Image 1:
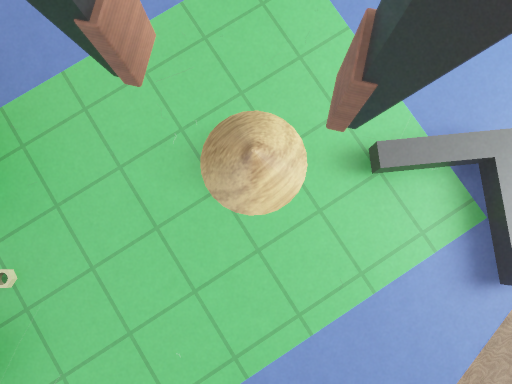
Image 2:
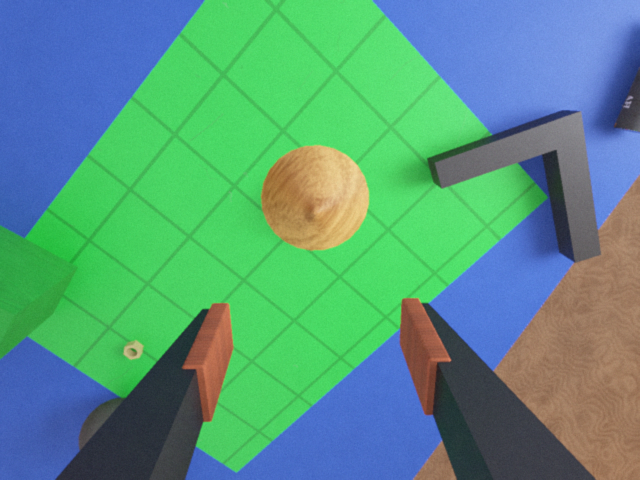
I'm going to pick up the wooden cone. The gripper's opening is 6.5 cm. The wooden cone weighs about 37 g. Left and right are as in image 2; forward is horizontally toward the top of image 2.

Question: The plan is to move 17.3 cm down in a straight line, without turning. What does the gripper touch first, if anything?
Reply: The wooden cone
